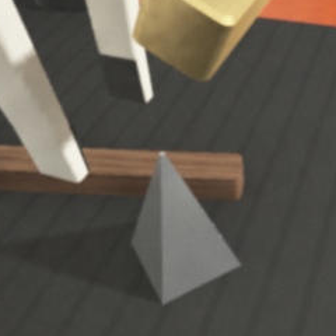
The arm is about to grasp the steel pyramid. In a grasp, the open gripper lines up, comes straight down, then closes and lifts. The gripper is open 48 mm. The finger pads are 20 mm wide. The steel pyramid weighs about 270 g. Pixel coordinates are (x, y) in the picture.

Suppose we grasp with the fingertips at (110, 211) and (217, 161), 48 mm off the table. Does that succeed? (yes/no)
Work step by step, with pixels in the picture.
Way in: clear.
The fingers overlap it by 17 mm from their tips.
Width at the pads: 11 mm
Once gripped, the pads press on it about 15° from head-on.
Weight: about 270 g
Center of mass: (179, 231), 0 mm horizontally from the middle of where it's gripped
The pads can hold that.
Answer: yes
